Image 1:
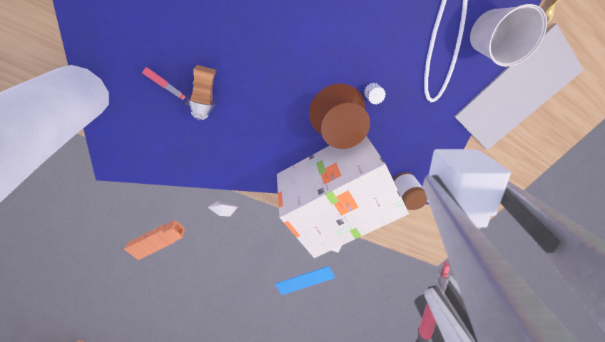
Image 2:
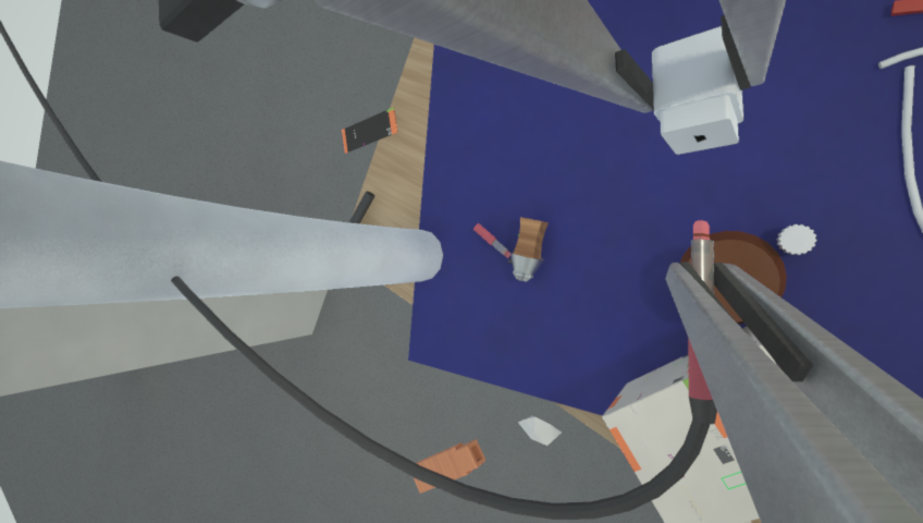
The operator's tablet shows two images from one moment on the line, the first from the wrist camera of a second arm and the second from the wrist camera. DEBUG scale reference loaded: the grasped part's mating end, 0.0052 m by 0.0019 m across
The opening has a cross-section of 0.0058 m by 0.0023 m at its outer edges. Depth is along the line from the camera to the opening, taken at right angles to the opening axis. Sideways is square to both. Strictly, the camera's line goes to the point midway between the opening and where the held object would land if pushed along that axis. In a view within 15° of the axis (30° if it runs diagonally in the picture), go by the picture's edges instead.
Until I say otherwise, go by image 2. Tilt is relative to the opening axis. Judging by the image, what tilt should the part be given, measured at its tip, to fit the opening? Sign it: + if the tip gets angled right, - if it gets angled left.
-2°
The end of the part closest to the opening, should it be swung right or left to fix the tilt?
It should be swung left.
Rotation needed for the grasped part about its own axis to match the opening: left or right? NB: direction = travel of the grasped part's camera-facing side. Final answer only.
Right
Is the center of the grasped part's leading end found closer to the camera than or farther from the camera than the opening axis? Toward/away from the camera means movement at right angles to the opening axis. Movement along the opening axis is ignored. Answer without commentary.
Closer
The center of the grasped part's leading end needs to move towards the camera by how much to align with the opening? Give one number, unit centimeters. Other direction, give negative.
-0.45
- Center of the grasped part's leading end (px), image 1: (447, 264)
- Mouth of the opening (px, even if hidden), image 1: (455, 212)
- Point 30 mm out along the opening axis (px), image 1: (440, 266)
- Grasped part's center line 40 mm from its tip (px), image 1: (427, 325)
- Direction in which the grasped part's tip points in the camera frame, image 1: [0.04, -0.90, -0.43]
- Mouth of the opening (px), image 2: (700, 138)
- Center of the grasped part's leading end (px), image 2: (702, 221)
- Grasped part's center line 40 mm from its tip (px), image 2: (703, 376)
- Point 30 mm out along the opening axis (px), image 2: (705, 244)
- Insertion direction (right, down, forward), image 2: [0.01, -0.99, 0.11]
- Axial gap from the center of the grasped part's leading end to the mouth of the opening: 2.44 cm
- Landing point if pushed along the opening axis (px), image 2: (697, 132)
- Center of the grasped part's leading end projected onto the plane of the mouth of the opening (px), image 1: (460, 218)
